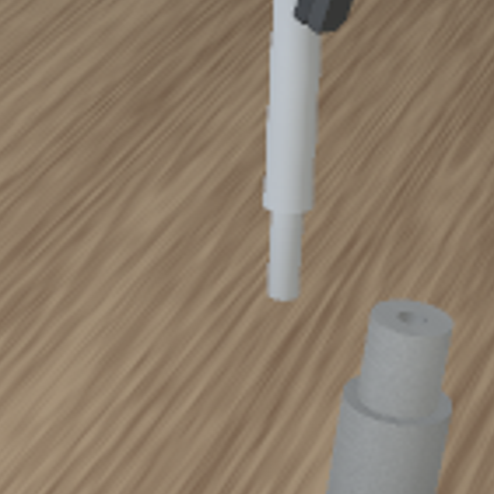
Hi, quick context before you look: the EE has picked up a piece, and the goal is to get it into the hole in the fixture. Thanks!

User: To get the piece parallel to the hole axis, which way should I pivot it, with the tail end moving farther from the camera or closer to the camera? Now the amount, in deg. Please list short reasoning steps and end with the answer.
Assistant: If it were straight, the piece would be seen about 65° from end-on
It's seen about 70° from end-on
Its tail end leans 70 - 65 = 5° farther from the camera, so its tip points closer to the camera
Answer: Closer, 5 degrees

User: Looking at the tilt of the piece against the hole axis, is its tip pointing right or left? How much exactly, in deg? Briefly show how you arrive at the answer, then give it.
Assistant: Tip at (283, 295)
30 mm back along its center line: (295, 50)
If it were straight, that would be at (316, 58)
The difference has a component of 22.9 px left
At about 8.73 px/mm, that's 22.9 / 8.73 = 2.6 mm
Its tail end leans asin(2.6 / 30) = 5° that way, so its tip points right
Answer: Right, 5 degrees

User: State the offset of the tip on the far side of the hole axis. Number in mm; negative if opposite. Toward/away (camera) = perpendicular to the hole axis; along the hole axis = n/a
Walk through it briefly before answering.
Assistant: Tip at (283, 295), hole at (412, 317)
Gap along the axis ≈ 10.3 mm
Pushed straight in, it lands at (272, 370)
Its miss has a component of 73.6 px closer to the camera
Scale that way ≈ 3.39 px/mm
Offset = 73.6 / 3.39 = 21.7 mm
Answer: -21.7

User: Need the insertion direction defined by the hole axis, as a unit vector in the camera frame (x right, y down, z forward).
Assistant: [-0.14, 0.88, 0.45]

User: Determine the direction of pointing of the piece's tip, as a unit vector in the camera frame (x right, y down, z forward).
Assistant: [-0.06, 0.92, 0.38]

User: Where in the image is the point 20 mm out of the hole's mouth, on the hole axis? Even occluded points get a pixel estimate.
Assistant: (436, 179)

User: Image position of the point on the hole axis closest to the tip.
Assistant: (424, 248)
